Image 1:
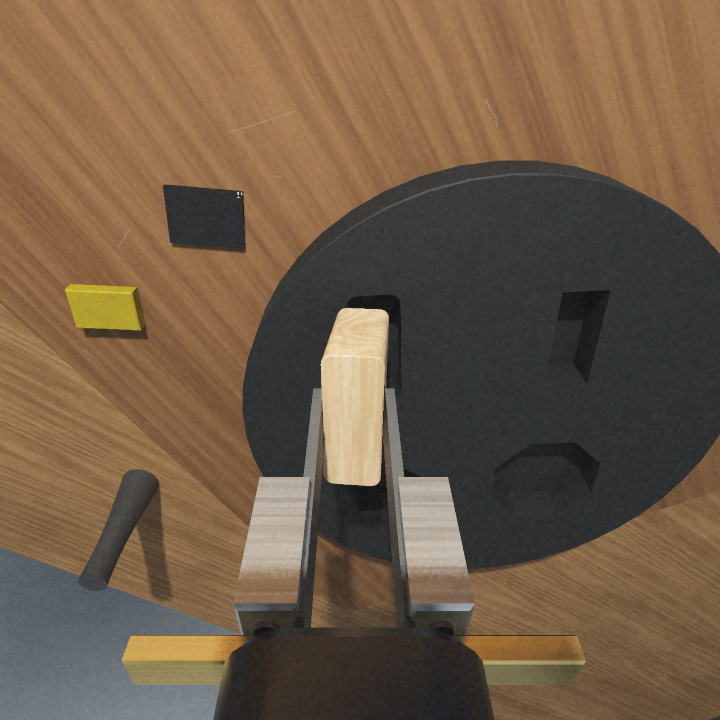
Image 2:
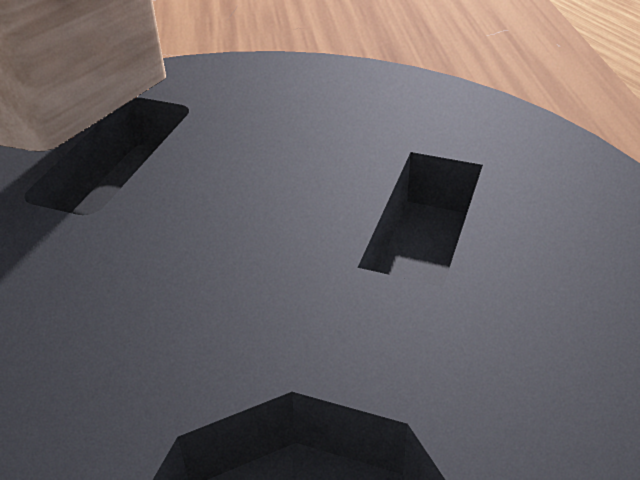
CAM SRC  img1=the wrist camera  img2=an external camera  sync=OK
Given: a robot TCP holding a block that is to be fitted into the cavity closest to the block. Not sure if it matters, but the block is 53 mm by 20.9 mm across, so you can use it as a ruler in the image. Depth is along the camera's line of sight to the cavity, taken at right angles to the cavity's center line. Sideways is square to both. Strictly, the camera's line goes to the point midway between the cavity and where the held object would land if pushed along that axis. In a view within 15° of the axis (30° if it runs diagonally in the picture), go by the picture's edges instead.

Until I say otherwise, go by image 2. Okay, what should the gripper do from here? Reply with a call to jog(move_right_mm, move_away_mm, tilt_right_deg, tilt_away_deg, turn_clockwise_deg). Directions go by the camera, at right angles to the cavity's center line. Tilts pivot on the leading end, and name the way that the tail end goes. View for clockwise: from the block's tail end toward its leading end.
jog(4.5, -4.0, -1, -9, -3)
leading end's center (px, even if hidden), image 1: (362, 367)
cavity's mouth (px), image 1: (375, 351)
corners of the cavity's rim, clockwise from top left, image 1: (345, 296), (400, 293), (401, 398), (353, 401)
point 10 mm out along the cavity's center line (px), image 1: (376, 363)
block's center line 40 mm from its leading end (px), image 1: (353, 418)
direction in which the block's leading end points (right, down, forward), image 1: [0.09, -0.45, 0.89]
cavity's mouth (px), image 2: (112, 150)
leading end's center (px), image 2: (83, 107)
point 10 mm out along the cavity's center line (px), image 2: (105, 118)
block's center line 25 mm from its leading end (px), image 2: (60, 12)
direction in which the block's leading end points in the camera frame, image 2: [0.06, 0.84, 0.54]
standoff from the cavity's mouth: 12 mm
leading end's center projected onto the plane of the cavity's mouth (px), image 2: (94, 146)
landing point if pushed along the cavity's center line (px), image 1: (361, 351)
